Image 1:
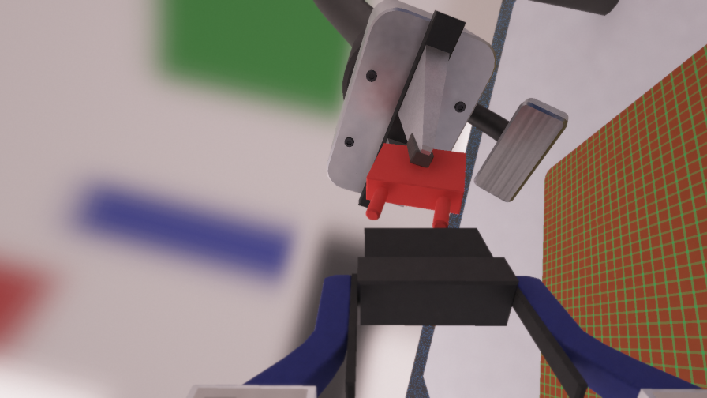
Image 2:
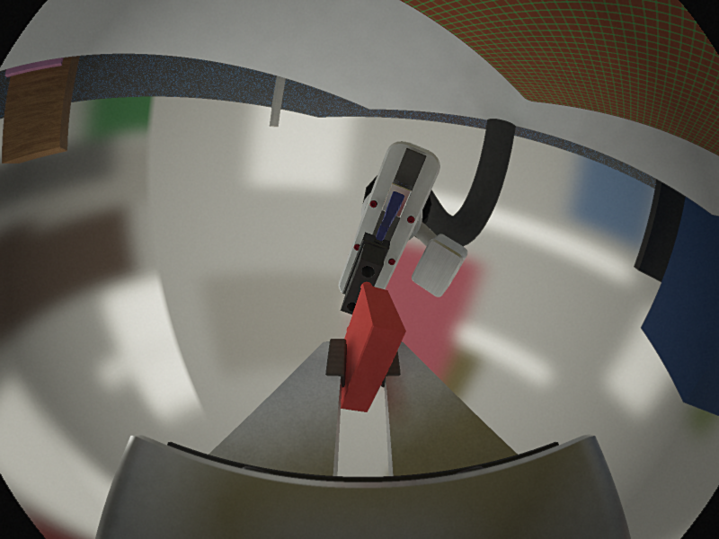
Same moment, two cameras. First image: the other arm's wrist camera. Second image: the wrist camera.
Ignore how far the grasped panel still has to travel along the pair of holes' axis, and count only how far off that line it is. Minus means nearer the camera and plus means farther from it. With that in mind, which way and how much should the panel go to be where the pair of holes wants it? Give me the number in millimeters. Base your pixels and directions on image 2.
-3.1 mm

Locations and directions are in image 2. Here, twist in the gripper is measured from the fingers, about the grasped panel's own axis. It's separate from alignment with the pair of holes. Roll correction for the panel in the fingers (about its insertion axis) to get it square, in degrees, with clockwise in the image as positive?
-18°

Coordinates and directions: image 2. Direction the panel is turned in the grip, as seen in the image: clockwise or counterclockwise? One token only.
clockwise

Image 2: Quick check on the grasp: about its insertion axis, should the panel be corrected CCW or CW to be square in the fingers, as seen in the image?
CCW

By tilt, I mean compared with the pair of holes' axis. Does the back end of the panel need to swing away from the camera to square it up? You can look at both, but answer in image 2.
Yes

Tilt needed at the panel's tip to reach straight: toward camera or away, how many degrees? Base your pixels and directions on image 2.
Toward, 14°

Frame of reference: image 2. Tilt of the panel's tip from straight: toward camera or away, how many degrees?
Away, 14°

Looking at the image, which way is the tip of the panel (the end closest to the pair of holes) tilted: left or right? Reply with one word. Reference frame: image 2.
left

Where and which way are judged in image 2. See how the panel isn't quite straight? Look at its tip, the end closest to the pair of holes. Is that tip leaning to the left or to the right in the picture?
Left

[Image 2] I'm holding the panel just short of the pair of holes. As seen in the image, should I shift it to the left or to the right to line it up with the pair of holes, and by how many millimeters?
To the left, 1.2 mm

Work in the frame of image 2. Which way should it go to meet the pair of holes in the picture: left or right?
Left

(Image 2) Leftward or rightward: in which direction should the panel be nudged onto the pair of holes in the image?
Leftward
